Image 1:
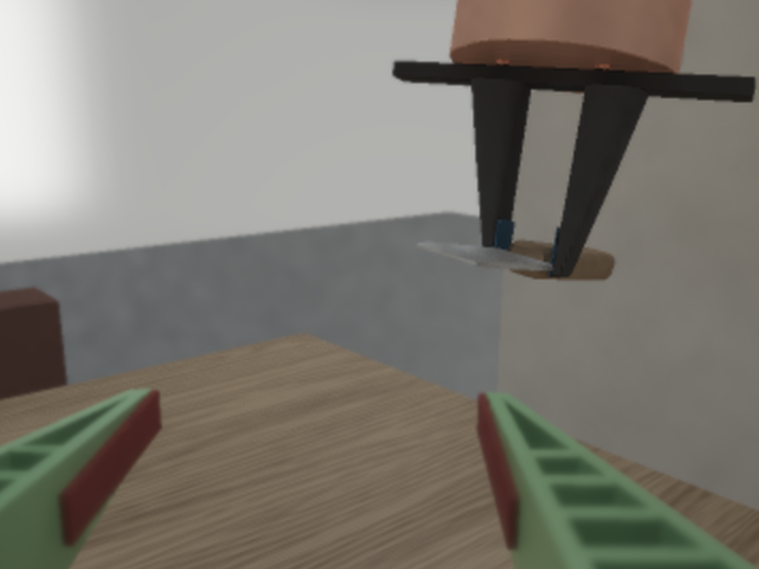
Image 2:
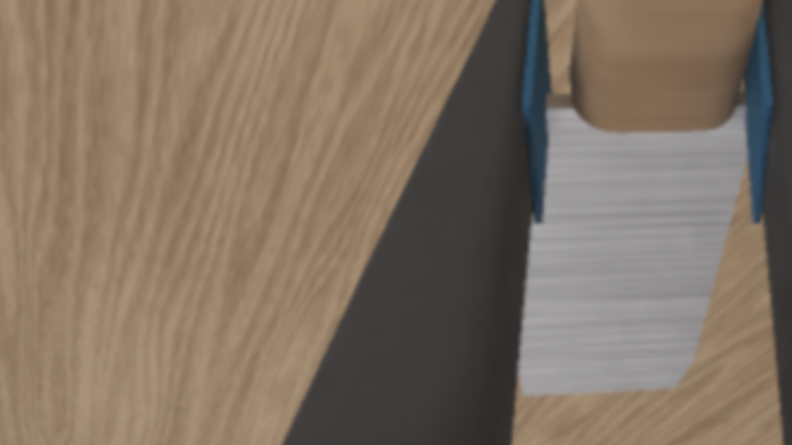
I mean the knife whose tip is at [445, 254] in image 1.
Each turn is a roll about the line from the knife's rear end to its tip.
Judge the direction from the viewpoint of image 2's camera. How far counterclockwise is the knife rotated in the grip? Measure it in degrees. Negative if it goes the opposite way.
7
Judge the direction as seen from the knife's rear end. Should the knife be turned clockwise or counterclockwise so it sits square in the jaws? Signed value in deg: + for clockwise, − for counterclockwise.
7
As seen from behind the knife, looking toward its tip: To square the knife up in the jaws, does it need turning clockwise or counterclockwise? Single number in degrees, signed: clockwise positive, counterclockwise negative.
7
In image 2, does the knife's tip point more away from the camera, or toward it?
away
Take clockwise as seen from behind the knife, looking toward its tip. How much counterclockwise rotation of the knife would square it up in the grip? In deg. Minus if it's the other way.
-7
